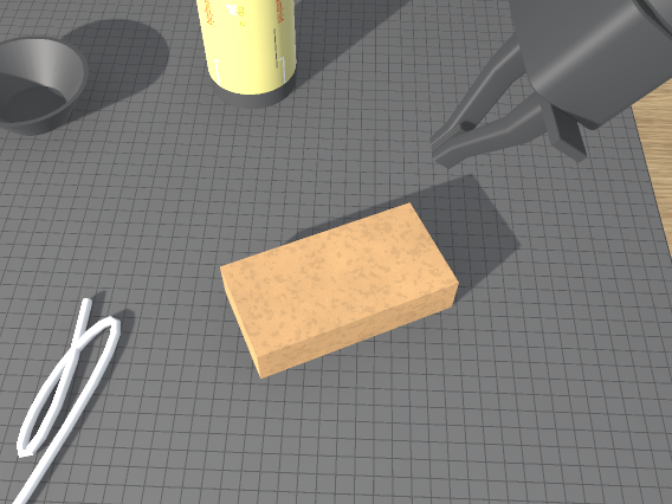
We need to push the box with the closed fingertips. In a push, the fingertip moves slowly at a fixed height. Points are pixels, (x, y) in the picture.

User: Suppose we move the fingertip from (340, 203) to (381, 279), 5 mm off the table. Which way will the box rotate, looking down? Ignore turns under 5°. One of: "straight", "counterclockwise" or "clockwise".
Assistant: clockwise
